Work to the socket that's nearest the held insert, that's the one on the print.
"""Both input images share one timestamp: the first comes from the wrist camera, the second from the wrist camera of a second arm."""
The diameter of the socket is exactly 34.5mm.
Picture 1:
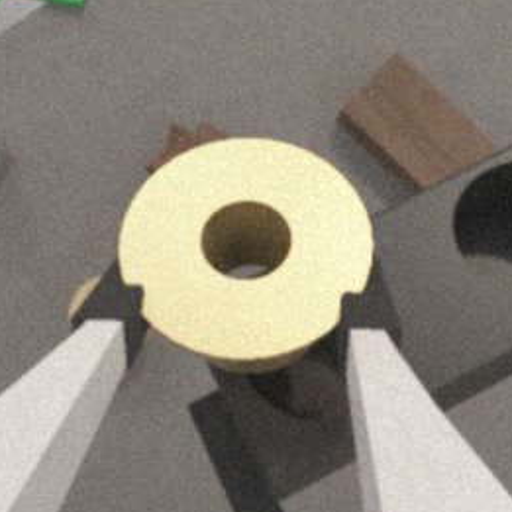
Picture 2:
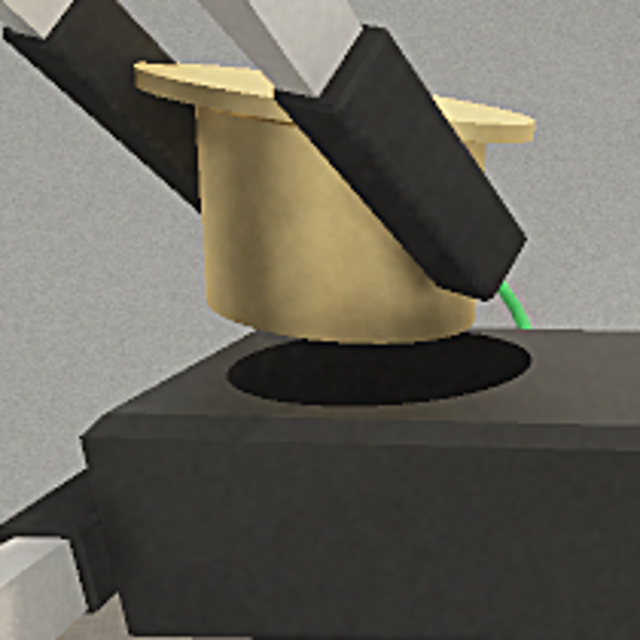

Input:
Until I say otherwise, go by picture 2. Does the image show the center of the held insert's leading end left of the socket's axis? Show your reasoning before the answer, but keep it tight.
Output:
Leading end at (346, 306), socket at (385, 362)
Gap along the axis ≈ 3.7 mm
Pushed straight in, it lands at (349, 334)
Its miss has a component of 31.9 px left
Scale that way ≈ 8.4 px/mm
Offset = 31.9 / 8.4 = 3.8 mm
Answer: yes
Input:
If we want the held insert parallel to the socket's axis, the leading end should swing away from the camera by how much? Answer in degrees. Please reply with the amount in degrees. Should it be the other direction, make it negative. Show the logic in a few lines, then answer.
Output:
If it were straight, the held insert would be seen about 78° from end-on
It's seen about 75° from end-on
Its back end leans 78 - 75 = 3° toward the camera, so its leading end points away from the camera
Answer: -3
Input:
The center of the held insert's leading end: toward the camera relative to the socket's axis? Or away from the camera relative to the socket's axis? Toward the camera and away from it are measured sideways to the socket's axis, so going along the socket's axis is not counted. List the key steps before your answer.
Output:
Picture 2: leading end at (346, 306), socket at (385, 362)
Picture 1: leading end at (251, 299), socket at (317, 338)
Let g be the gap along the axis, d the offset away from picture 2's camera, and s the offset to the right in picture 2
s ≈ -3.8 mm
In picture 2 it looks 7.4 mm out along the axis: 0.97 g + 0.25 d = 7.4
In picture 1 it looks 10.9 mm out along the axis: 0.32 g + 0.77 d + 0.56 s = 10.9
Solving: g = 3.7 mm, d = 15.4 mm
Answer: away
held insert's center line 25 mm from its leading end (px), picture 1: (246, 240)
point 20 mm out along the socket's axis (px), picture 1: (311, 304)
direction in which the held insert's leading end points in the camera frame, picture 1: [-0.01, 0.43, 0.90]
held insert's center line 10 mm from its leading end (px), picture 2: (346, 227)
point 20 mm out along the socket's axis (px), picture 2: (366, 184)
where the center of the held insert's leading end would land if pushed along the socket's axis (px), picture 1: (254, 305)
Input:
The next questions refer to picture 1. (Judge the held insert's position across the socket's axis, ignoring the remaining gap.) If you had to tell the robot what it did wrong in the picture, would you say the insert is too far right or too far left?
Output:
I'd say it's too far left.
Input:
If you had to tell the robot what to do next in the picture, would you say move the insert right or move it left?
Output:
I'd say move it right.
